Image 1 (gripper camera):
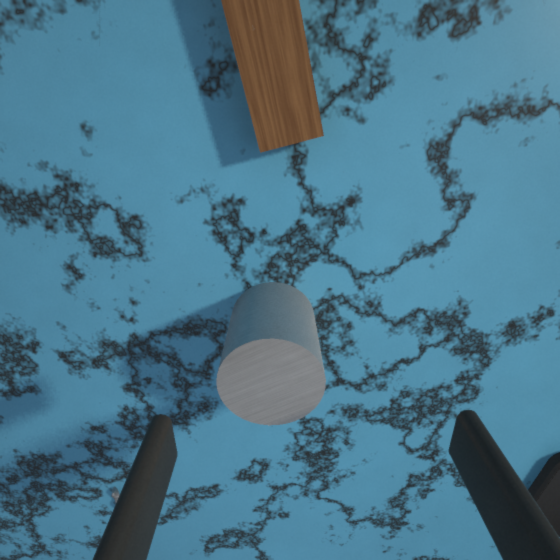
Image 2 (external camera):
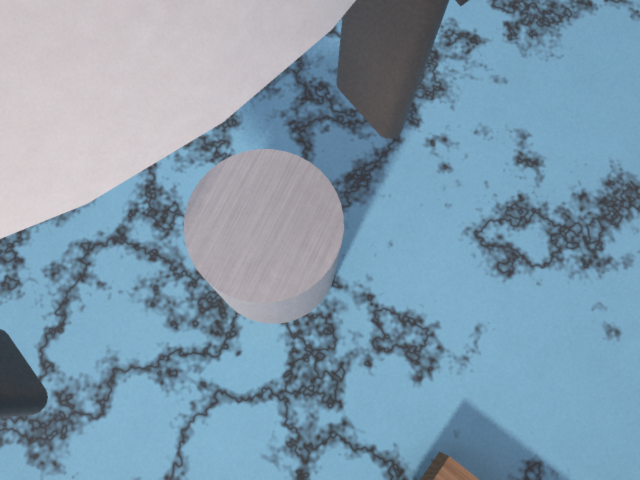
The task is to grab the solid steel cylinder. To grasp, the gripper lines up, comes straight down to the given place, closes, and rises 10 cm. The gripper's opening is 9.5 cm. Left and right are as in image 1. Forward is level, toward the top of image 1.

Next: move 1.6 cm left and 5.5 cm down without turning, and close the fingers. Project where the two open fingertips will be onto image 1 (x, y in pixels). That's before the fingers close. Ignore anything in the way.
[172, 342] and [367, 339]

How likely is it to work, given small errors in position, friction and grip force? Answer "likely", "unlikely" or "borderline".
likely

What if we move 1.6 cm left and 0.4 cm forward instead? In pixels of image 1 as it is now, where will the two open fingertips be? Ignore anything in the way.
[127, 425] and [406, 421]

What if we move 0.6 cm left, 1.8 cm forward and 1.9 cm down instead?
[166, 357] and [421, 354]

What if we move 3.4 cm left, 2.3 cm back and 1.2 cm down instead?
[106, 451] and [341, 448]
